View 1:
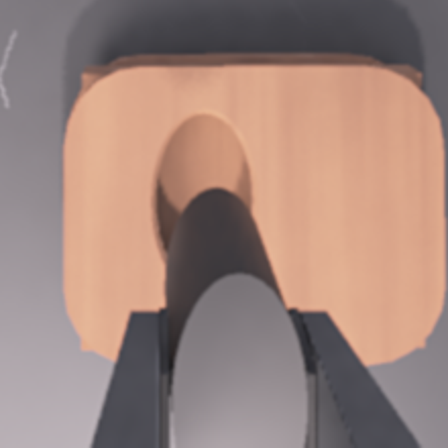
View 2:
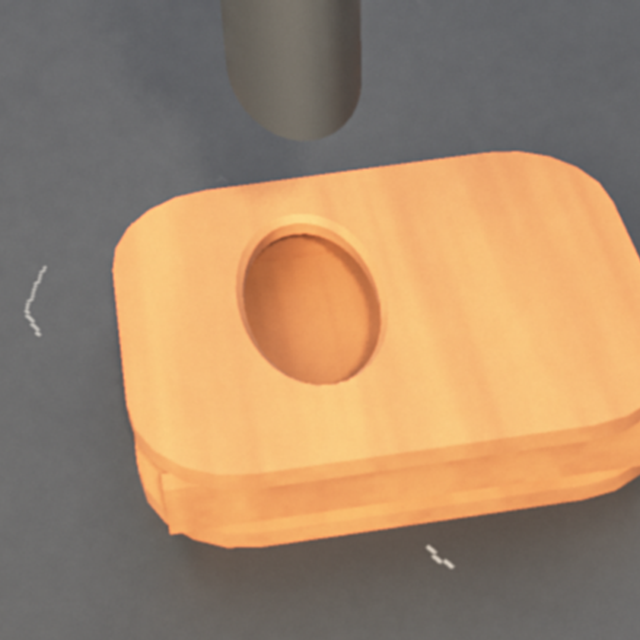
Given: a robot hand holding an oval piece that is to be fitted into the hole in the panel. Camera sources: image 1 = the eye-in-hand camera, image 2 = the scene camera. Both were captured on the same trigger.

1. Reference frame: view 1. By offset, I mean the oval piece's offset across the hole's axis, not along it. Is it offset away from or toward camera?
Away

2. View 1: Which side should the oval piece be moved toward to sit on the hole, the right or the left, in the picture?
right

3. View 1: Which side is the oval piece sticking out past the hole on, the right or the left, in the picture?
left
